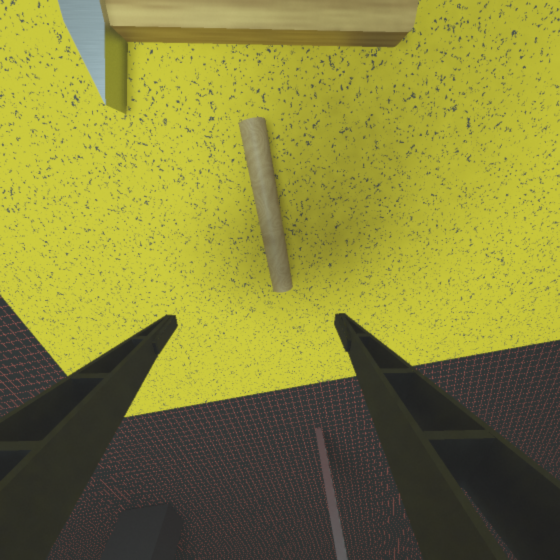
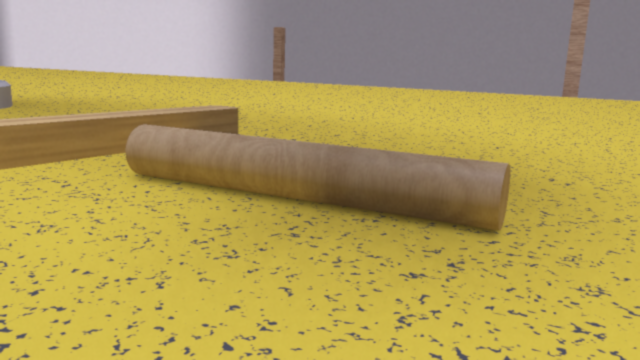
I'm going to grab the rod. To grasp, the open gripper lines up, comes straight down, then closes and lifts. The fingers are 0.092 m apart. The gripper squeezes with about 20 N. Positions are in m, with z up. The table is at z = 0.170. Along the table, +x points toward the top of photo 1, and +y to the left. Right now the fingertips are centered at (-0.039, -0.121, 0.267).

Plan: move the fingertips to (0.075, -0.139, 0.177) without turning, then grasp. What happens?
It's held firmly, and lifts cleanly.

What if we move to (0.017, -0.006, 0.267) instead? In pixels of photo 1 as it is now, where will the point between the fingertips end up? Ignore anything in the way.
(8, 224)

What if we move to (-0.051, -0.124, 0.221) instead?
(265, 299)

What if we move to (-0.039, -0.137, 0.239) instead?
(281, 296)

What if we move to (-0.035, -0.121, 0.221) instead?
(260, 281)
